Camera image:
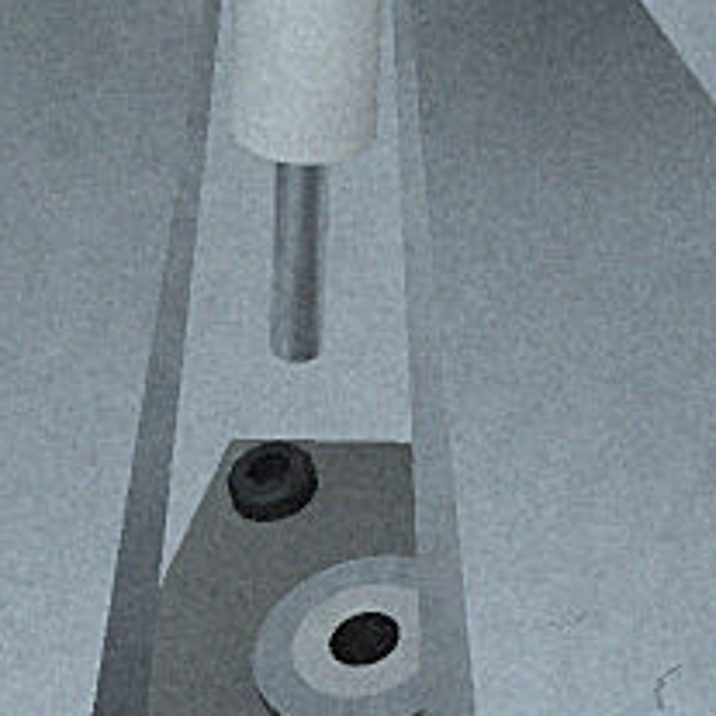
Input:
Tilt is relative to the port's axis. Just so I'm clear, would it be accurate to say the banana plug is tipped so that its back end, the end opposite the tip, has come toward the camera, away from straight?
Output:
Yes

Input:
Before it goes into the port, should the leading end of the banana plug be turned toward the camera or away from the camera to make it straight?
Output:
toward

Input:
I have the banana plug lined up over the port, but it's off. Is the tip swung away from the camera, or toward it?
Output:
Away from the camera.

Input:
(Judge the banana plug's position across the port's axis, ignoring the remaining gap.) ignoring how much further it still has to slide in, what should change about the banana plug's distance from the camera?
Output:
make it closer

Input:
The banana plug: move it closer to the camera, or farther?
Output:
Closer

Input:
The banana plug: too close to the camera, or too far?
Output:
Too far

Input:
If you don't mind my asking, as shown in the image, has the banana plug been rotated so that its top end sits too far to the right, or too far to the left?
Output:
Its top end sits 16° too far to the right.

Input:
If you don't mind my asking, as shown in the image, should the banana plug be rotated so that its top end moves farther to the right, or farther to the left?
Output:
Its top end should move 16° farther to the left.
